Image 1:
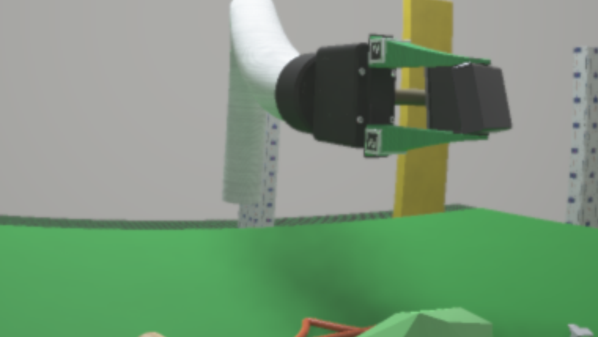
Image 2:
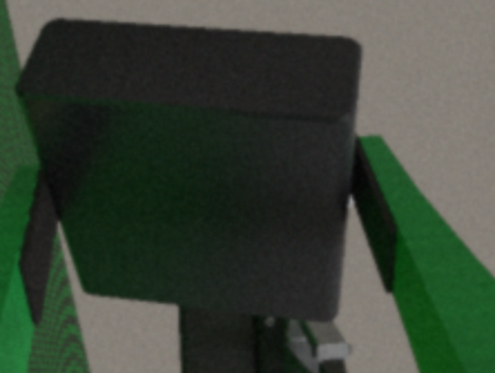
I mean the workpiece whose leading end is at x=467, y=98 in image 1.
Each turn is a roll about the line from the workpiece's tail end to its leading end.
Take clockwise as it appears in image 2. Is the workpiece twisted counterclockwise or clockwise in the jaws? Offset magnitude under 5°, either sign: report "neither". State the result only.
Clockwise

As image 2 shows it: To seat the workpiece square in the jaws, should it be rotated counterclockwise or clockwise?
Counterclockwise

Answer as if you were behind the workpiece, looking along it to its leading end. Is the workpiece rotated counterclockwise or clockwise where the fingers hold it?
Clockwise
